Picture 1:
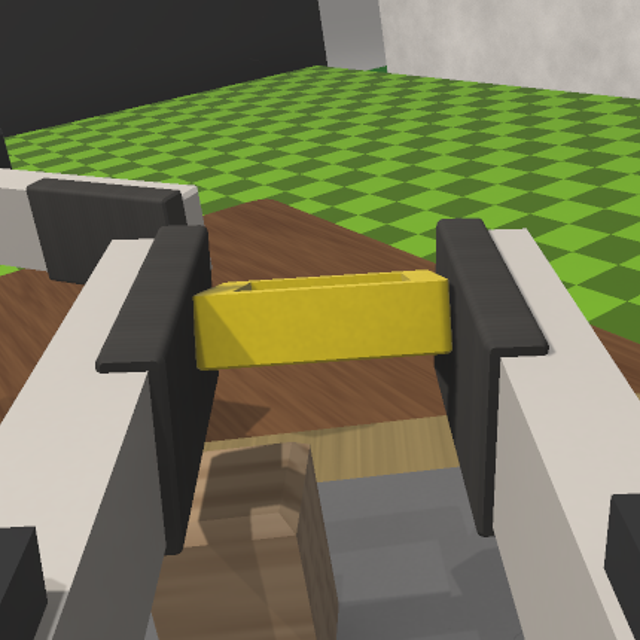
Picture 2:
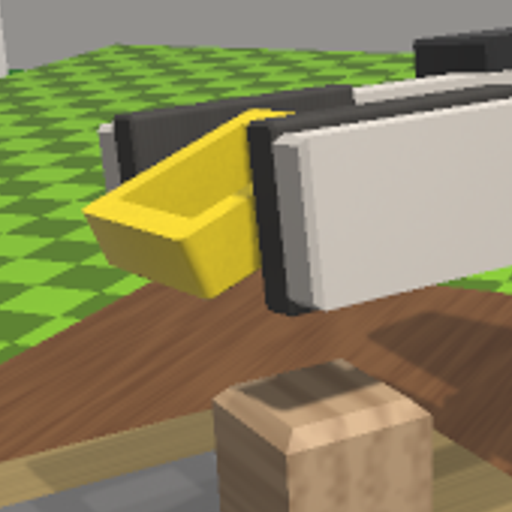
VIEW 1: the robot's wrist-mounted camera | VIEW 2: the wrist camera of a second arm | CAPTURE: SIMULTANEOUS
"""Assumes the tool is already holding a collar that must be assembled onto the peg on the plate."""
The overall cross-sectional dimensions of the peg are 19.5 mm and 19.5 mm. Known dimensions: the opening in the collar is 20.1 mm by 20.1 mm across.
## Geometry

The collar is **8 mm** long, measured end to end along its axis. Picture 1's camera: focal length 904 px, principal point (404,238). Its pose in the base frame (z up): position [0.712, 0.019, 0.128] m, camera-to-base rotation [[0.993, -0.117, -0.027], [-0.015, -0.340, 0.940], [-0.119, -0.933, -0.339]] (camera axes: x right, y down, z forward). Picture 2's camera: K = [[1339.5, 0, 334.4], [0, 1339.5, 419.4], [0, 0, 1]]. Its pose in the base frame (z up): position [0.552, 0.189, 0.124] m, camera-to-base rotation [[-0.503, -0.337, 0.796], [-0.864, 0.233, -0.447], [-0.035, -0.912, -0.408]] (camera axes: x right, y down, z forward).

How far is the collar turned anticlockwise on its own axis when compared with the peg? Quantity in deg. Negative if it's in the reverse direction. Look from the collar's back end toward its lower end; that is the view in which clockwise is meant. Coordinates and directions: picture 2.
5

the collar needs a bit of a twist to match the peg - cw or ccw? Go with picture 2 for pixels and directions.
cw

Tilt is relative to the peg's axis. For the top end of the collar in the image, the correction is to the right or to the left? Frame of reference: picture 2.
right

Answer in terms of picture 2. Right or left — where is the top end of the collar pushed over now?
It is pushed over to the left.

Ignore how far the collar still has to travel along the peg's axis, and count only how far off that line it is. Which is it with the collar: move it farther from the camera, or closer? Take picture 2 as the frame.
Move it closer to the camera, 13.7 mm.

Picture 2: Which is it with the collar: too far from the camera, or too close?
Too far from the camera, 13.7 mm.

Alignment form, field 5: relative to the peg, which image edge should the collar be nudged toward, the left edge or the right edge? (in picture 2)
Right edge

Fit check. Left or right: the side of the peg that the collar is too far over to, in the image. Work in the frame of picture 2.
Left

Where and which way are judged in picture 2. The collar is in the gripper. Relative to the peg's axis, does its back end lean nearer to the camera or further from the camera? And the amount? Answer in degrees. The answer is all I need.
6 degrees nearer

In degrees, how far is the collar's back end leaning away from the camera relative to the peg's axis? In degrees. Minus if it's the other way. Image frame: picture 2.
-6

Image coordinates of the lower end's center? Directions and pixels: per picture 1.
(328,346)

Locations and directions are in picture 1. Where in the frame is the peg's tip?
(226,481)

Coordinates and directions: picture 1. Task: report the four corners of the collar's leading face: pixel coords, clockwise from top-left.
(194,371), (229,340), (430,327), (454,353)

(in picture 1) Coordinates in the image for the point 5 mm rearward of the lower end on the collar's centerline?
(325,305)

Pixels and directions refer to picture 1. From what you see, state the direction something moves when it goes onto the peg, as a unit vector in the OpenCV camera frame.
[0.12, 0.93, 0.34]

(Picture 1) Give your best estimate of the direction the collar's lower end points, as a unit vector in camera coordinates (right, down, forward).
[0.06, 1.00, 0.01]

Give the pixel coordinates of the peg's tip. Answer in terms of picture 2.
(318,391)

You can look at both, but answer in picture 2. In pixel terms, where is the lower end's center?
(244,225)

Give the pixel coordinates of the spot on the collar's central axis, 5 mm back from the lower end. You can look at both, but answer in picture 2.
(228,190)

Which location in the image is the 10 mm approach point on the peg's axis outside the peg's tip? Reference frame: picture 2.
(315,313)

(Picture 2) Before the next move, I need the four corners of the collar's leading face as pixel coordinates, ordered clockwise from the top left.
(106,265), (273,162), (393,183), (209,302)

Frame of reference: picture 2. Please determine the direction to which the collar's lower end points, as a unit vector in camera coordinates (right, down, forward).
[0.35, 0.80, 0.49]

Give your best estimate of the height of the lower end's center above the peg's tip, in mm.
17.1

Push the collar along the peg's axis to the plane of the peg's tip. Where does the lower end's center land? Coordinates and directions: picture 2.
(252,353)

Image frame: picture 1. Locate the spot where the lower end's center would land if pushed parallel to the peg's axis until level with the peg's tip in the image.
(347,464)
